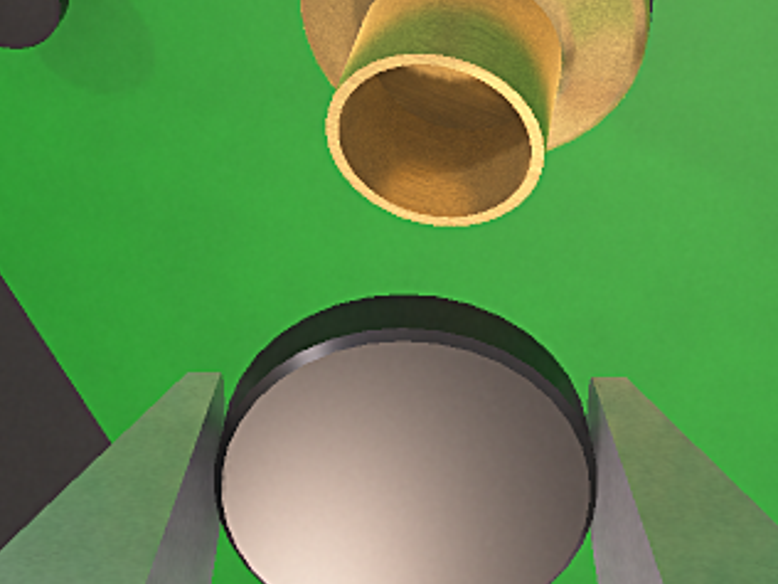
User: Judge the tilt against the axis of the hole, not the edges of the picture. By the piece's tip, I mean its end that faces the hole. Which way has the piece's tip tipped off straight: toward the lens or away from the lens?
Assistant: Away from the lens, by 19°.
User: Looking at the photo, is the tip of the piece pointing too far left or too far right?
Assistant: It's pointing too far left.
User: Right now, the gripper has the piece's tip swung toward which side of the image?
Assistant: Left
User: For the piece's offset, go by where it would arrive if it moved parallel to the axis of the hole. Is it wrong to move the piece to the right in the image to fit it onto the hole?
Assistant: Yes
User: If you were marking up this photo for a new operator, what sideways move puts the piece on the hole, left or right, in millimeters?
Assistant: Left, 5.1 mm
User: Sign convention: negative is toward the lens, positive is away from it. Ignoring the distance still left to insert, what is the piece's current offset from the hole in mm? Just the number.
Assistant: -3.1
